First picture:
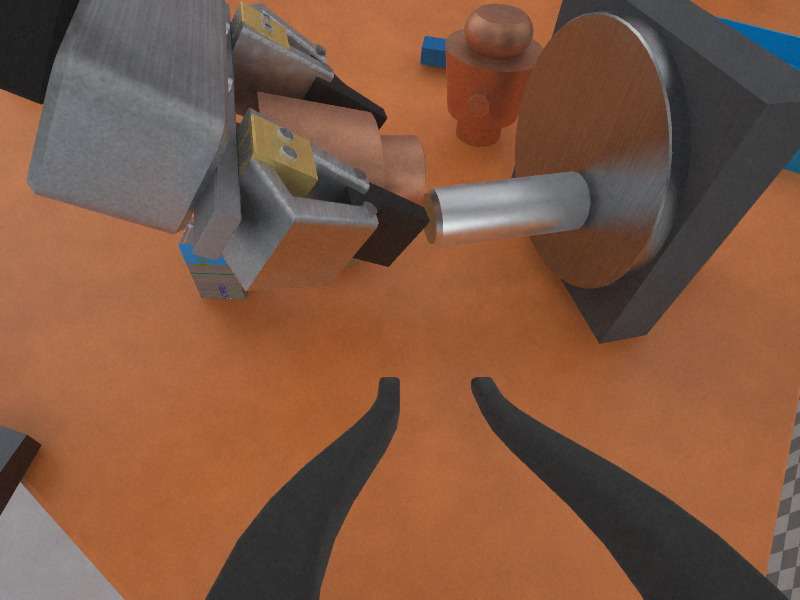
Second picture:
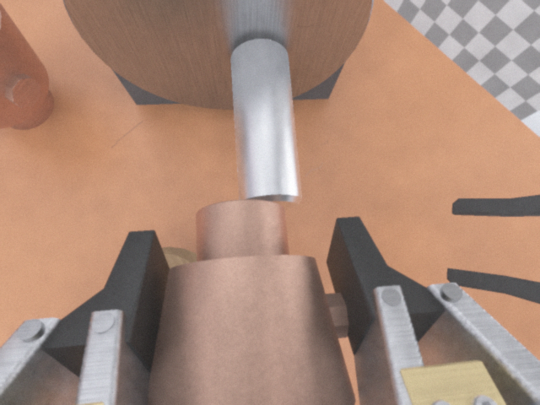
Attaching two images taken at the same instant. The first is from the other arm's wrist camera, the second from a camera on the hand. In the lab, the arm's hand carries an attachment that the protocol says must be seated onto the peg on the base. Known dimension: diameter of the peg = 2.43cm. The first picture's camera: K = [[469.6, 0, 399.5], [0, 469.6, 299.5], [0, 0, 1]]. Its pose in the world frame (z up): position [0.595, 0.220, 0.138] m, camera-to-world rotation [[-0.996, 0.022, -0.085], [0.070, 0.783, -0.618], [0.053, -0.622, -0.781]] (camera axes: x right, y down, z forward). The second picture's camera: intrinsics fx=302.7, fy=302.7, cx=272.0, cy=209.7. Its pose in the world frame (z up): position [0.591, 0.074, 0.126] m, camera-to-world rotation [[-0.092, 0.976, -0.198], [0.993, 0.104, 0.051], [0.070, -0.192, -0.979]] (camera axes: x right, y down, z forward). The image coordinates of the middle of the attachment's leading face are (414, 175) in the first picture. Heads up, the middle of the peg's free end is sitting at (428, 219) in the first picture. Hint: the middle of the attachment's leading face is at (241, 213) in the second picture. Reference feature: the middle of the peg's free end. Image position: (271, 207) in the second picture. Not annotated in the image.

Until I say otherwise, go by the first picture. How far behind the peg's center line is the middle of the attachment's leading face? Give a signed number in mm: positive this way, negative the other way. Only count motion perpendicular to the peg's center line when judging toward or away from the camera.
-0.1
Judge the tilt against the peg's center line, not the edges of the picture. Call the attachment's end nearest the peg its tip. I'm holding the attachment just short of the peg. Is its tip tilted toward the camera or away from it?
Away from the camera.
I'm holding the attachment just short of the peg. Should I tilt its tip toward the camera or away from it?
Toward the camera.
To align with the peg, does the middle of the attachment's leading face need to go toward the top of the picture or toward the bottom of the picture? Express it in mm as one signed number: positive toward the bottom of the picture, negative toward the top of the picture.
+17.6
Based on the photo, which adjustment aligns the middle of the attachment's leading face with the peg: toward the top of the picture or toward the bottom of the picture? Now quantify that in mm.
down, 17.6 mm
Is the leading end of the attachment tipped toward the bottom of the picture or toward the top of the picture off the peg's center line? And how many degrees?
down, 4 degrees
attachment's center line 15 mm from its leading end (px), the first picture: (376, 176)
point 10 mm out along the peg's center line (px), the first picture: (404, 222)
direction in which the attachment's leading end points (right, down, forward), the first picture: [0.96, -0.10, 0.26]
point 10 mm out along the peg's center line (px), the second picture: (273, 232)
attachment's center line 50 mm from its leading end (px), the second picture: (250, 378)
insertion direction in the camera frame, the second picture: [-0.08, -0.98, 0.19]
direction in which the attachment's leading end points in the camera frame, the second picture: [-0.08, -0.96, 0.27]
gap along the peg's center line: 4.1 mm
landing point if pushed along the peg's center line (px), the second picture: (240, 201)
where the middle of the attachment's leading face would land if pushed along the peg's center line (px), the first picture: (424, 173)
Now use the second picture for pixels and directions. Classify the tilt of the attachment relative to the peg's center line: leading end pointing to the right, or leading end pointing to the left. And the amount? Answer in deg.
0 degrees
